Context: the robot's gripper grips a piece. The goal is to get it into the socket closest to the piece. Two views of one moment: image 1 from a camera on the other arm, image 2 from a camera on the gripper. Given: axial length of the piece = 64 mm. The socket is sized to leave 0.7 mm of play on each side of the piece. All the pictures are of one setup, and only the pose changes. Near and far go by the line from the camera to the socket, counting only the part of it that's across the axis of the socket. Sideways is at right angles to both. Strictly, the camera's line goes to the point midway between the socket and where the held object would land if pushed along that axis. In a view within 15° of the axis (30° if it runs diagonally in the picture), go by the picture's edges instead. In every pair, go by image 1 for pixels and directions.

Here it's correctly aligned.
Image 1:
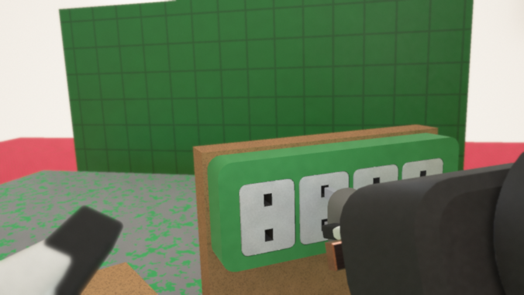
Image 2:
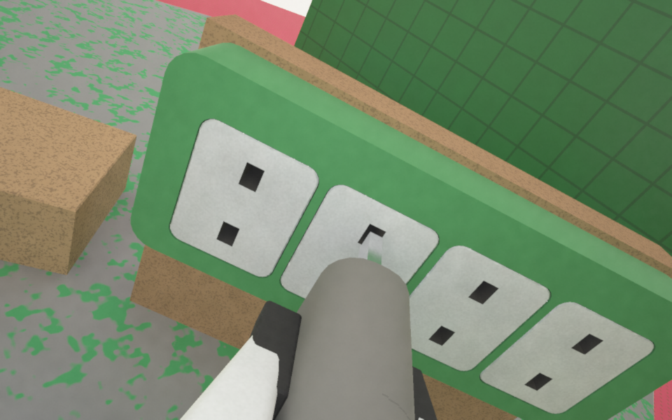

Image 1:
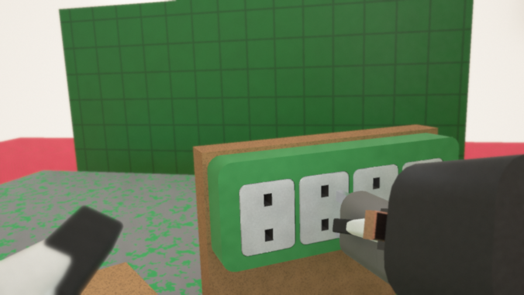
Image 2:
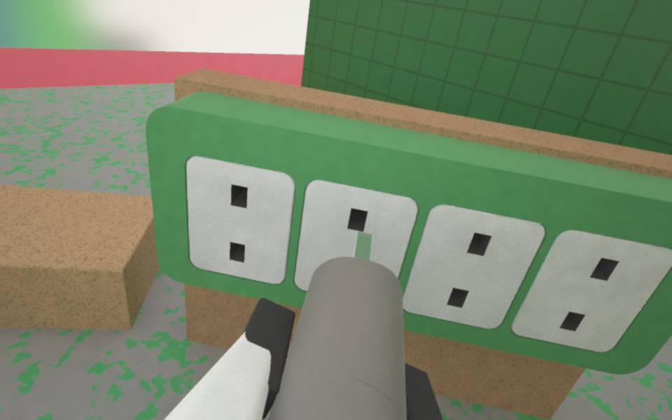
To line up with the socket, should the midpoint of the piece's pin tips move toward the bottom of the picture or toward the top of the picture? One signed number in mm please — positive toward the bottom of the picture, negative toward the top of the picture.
1.5

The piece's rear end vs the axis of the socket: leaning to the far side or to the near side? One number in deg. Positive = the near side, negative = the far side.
0

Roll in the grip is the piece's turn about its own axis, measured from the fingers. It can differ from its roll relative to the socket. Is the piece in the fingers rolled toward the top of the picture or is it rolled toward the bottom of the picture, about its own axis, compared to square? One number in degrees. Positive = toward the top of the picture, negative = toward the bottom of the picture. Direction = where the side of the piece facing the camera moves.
-17

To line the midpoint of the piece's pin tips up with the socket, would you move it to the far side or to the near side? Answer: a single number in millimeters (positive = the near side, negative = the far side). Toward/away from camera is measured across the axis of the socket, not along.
1.9

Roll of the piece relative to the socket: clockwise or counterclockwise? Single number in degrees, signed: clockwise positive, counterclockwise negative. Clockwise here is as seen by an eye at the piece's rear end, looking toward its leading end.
1

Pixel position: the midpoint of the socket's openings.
(325, 208)

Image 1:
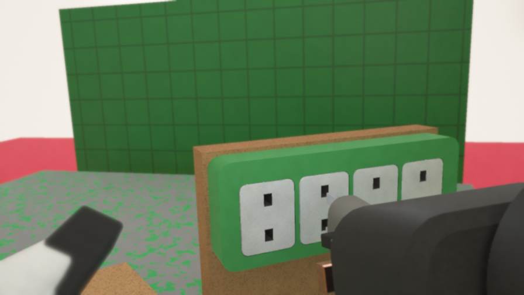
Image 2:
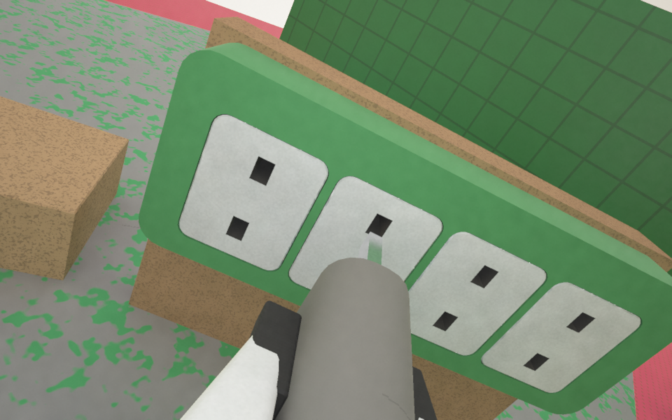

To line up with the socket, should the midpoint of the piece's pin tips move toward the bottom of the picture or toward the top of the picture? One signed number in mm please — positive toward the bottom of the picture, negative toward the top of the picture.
-2.2

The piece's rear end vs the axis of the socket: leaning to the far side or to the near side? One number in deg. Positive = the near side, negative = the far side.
1

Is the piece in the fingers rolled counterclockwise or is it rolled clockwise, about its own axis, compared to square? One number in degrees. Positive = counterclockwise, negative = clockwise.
0

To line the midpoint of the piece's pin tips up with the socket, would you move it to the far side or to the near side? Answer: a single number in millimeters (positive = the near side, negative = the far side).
-0.8

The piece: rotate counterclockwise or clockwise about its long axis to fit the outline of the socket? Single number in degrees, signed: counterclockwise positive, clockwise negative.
0

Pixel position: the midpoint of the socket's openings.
(325, 208)

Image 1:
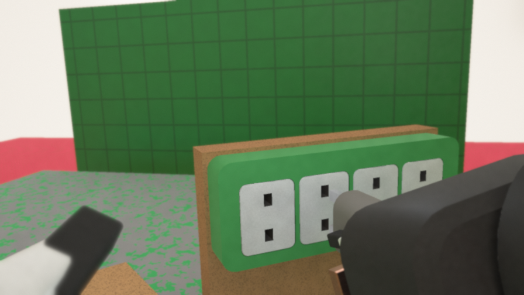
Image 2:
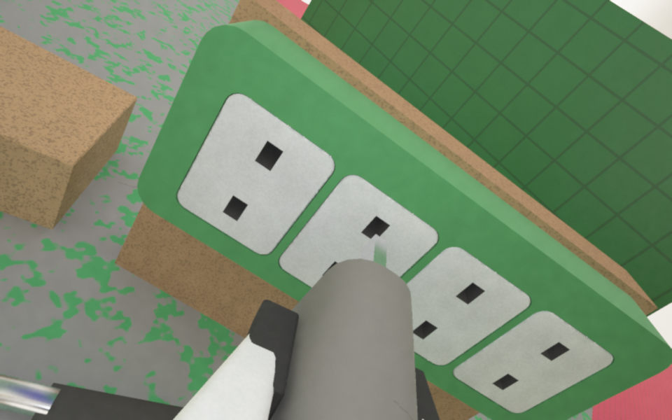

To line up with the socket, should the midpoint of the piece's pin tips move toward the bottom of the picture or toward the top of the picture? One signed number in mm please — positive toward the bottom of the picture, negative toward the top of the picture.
0.1

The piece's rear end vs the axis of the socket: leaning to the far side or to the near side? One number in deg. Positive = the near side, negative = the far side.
0

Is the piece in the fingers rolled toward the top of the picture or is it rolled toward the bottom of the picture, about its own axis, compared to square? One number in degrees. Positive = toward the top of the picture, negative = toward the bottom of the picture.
8

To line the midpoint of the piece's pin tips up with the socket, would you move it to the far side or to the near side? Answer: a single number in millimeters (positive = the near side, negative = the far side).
0.1

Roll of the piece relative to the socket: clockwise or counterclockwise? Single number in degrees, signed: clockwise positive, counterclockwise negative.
0

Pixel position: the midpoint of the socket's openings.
(325, 208)
